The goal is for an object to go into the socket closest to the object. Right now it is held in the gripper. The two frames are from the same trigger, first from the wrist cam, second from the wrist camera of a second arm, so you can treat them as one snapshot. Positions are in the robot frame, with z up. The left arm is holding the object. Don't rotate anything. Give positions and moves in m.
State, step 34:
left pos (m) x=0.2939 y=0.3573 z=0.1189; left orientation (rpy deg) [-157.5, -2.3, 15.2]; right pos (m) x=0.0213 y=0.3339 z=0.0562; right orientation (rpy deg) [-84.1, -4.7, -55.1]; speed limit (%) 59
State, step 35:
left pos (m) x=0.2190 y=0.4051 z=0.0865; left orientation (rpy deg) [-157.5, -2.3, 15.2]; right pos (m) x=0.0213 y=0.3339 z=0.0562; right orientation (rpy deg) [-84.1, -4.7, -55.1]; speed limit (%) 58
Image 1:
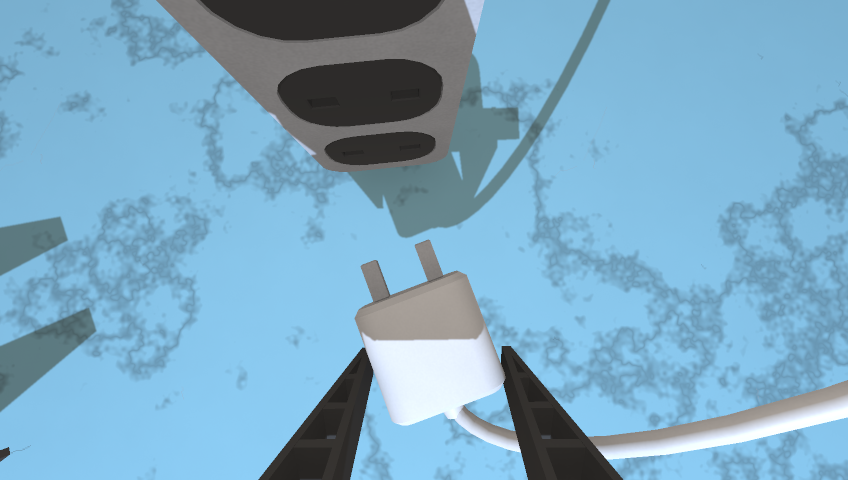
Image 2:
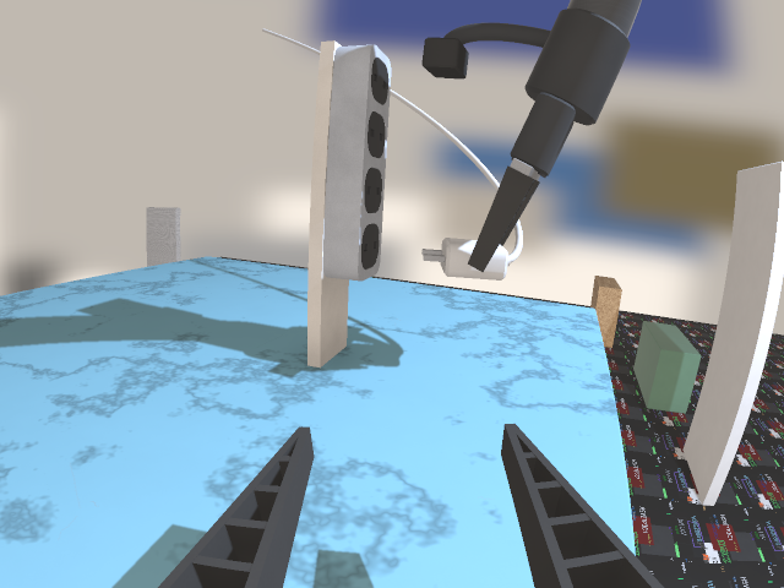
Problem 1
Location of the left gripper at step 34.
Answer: x=0.2939 y=0.3573 z=0.1189

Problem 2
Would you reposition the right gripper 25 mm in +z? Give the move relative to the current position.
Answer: x=0.0000 y=0.0000 z=0.0250
